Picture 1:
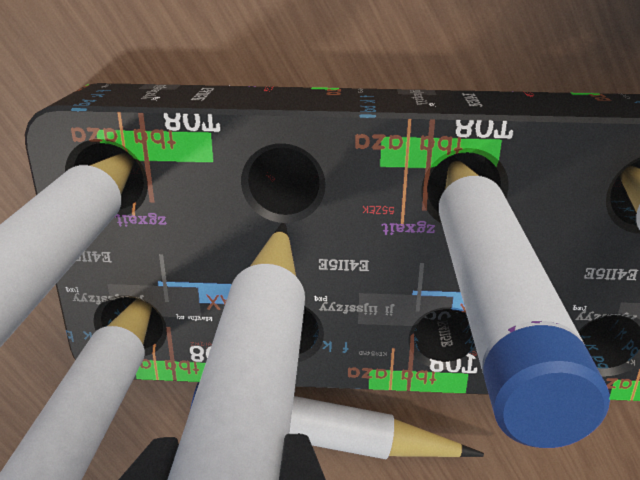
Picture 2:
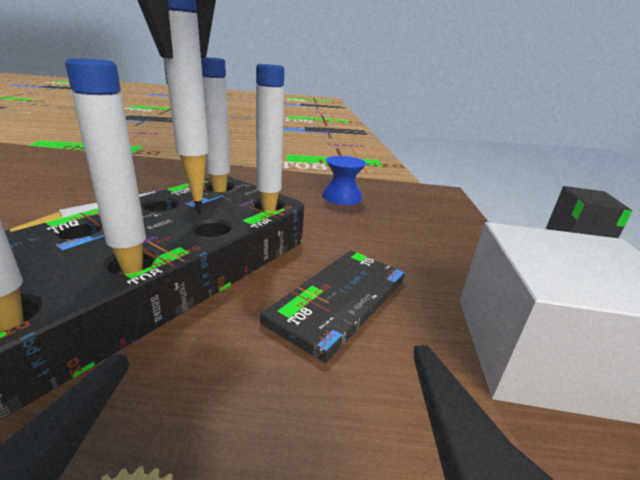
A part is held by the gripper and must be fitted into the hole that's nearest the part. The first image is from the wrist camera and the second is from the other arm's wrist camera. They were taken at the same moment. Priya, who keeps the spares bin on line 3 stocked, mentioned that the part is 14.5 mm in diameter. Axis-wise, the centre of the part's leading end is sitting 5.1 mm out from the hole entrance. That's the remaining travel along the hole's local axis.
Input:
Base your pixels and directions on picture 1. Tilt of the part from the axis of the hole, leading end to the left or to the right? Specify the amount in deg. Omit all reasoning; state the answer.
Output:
Left, 1.2 deg

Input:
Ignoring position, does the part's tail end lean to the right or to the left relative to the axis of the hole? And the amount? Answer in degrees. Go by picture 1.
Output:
Right, 1.2 deg

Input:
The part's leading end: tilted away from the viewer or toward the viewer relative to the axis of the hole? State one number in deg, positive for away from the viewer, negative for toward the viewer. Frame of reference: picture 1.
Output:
0.5

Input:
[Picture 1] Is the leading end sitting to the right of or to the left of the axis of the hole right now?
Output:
Right

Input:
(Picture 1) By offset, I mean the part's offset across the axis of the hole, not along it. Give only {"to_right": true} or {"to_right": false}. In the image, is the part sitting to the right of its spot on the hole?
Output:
{"to_right": true}

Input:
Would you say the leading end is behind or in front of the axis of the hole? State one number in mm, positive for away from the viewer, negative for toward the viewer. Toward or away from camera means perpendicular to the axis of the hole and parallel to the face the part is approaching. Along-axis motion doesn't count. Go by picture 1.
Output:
8.2

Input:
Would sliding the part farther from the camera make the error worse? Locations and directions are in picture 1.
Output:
Yes
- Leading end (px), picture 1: (283, 225)
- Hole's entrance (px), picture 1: (283, 184)
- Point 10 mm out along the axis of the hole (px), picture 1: (278, 200)
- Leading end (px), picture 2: (199, 214)
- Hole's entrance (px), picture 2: (211, 227)
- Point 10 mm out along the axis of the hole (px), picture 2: (210, 209)
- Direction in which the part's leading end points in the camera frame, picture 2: [-0.07, 0.87, 0.48]
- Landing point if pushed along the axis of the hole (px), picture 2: (200, 222)
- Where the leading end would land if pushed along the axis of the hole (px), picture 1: (285, 216)

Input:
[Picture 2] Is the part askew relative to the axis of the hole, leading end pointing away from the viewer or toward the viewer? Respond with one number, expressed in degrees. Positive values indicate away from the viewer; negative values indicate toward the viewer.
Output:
1.0
